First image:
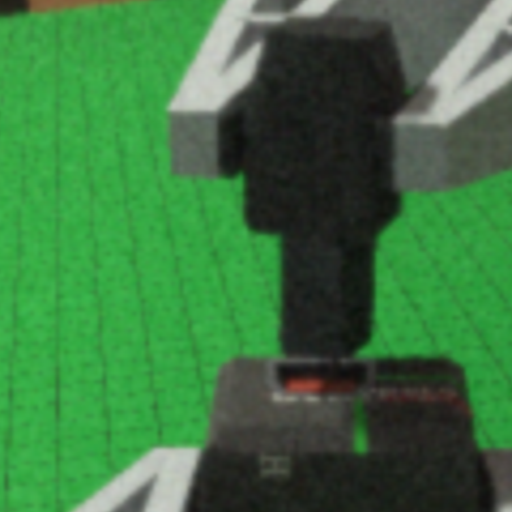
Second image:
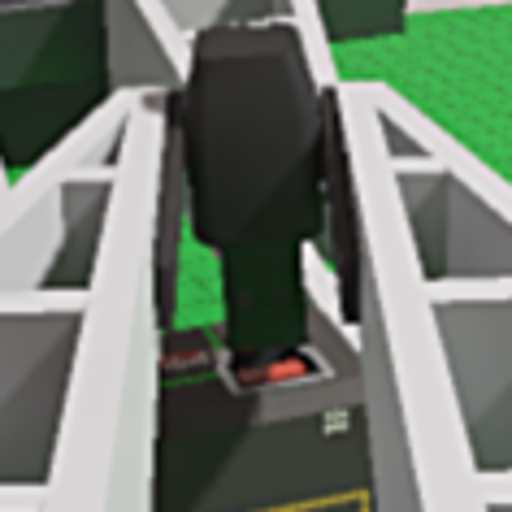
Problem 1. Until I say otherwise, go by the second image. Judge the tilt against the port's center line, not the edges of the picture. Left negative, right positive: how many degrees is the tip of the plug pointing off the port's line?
2°
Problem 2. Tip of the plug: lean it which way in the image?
Left
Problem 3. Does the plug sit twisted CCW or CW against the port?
It sits twisted 17° CW.
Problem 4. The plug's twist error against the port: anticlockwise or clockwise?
The twist error is clockwise.
